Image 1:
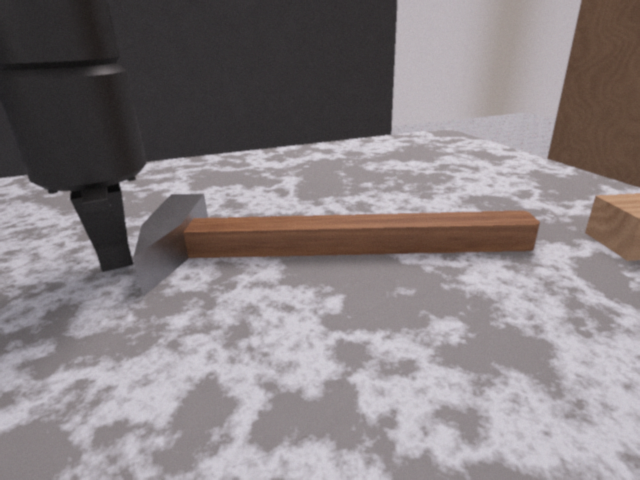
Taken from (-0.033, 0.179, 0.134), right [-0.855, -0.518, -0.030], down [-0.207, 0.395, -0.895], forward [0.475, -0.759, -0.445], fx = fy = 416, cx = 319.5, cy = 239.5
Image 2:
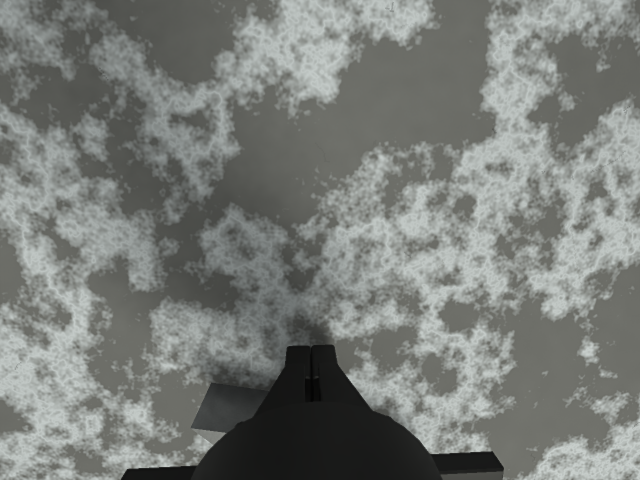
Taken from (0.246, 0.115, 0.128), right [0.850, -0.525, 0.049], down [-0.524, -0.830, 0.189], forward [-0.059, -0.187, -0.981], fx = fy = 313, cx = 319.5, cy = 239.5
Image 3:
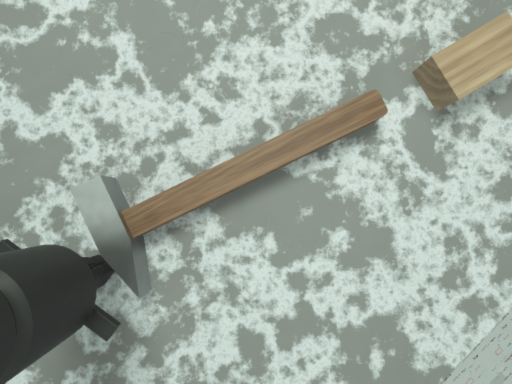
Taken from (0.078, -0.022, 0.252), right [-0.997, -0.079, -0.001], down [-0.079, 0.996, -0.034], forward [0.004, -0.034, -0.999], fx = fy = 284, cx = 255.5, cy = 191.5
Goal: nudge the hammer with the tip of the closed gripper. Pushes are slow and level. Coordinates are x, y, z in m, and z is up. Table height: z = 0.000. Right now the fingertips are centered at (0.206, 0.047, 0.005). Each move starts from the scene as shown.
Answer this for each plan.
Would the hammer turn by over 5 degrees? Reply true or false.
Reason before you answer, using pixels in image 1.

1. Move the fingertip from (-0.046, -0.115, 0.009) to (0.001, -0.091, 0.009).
Center of mass: (197, 232)
Path: (574, 238) to (491, 237)
Looking along the push, its line passes 0.001 m right of the center of mass.
That leaves almost no lever to turn it.
Answer: false

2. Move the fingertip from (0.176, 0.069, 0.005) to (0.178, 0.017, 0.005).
Center of mass: (197, 232)
Path: (115, 291) to (182, 252)
Looking along the push, its line passes 0.001 m right of the center of mass.
The fingertip meets that side 45° from head-on, so it slides along it, and the force ends up right of the center of mass.
That turns it counterclockwise.
Answer: true

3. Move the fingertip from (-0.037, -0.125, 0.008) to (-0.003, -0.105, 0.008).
Center of mass: (197, 232)
Path: (559, 231) to (501, 232)
Looking along the push, its line passes 0.002 m left of the center of mass.
That leaves almost no lever to turn it.
Answer: false
